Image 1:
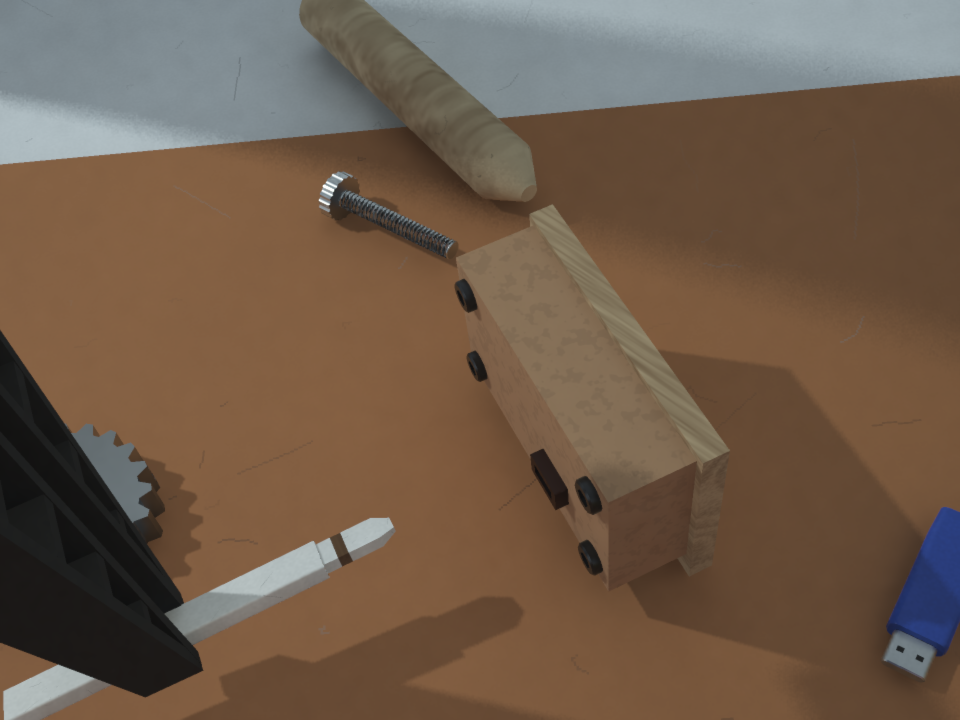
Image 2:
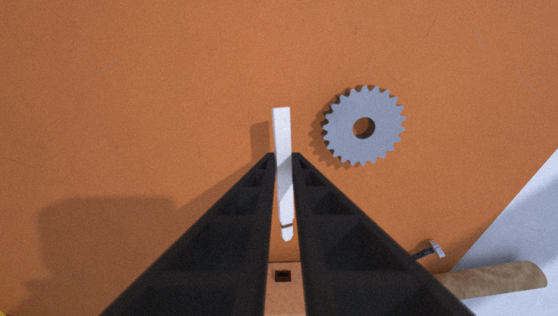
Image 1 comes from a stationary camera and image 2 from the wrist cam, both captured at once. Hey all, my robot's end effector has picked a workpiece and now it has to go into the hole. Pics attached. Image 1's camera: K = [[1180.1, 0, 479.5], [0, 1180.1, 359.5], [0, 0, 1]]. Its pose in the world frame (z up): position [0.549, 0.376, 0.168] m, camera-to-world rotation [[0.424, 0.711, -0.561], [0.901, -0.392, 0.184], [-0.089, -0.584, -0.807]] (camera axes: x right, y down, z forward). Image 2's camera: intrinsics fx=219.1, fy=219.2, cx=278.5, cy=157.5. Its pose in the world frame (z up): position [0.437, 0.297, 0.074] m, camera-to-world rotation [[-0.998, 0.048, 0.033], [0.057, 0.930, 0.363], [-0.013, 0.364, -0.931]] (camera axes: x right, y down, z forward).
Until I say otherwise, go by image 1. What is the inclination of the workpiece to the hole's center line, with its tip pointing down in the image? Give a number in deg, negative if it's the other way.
-1

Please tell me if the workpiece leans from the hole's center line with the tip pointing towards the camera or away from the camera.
towards

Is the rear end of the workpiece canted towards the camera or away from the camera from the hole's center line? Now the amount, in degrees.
3° away

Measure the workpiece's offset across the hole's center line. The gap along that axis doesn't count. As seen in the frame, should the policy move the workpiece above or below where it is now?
Below

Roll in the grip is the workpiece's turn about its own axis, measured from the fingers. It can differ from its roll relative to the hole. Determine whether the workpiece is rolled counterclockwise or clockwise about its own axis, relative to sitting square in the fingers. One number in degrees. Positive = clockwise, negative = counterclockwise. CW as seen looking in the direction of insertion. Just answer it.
-21

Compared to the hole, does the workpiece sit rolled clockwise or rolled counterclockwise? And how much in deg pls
21° counterclockwise
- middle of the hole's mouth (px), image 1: [542, 482]
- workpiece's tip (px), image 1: [392, 524]
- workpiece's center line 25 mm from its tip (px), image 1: [270, 583]
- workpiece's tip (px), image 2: [287, 240]
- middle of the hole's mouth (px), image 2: [282, 274]
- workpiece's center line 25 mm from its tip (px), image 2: [285, 202]
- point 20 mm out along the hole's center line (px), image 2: [281, 250]
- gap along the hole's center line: 30 mm
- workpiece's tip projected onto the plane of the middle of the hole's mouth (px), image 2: [289, 277]
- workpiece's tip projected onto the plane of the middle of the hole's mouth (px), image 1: [532, 460]
